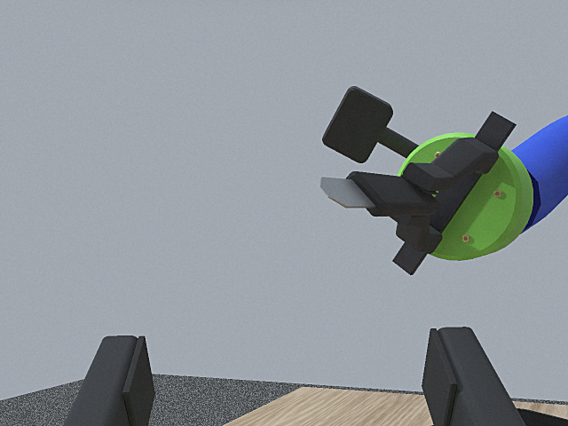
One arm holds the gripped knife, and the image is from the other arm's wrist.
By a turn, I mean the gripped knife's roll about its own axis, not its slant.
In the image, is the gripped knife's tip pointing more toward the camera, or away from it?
Toward
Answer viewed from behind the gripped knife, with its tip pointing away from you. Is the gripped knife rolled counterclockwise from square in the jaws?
Yes
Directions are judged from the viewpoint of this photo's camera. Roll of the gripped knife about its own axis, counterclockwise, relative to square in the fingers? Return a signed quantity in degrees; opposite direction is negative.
-12
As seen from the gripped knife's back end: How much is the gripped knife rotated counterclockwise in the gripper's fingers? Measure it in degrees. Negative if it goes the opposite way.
12
